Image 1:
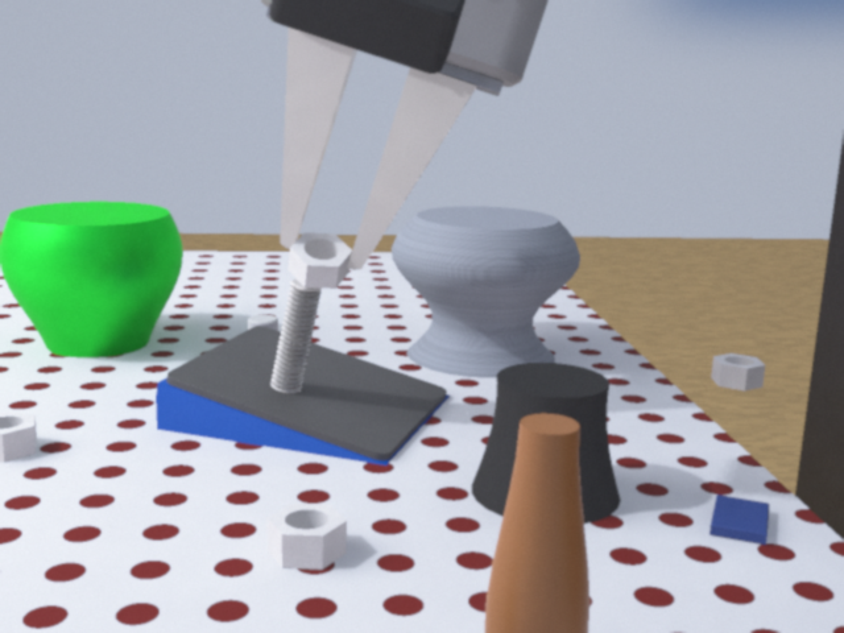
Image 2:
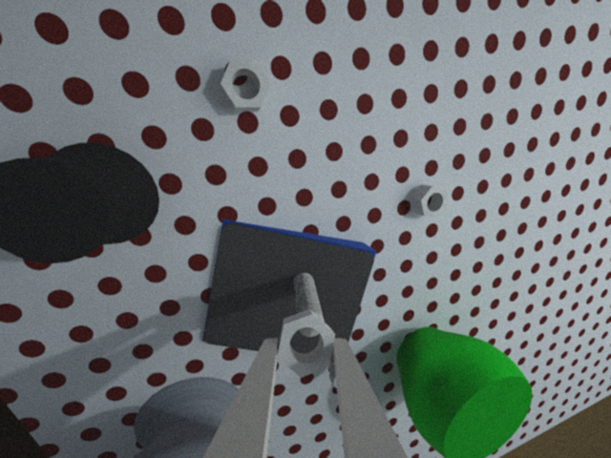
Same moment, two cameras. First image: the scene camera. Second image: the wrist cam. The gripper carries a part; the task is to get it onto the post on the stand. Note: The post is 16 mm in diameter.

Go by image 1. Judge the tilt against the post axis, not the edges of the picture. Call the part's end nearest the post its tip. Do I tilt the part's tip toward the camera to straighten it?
Yes.

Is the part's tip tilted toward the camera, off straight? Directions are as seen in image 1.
No.

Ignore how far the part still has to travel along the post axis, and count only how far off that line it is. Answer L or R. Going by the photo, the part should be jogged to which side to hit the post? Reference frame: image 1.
L

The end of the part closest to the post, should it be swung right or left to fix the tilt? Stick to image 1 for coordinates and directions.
It should be swung left.

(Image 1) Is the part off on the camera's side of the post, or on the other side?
the other side
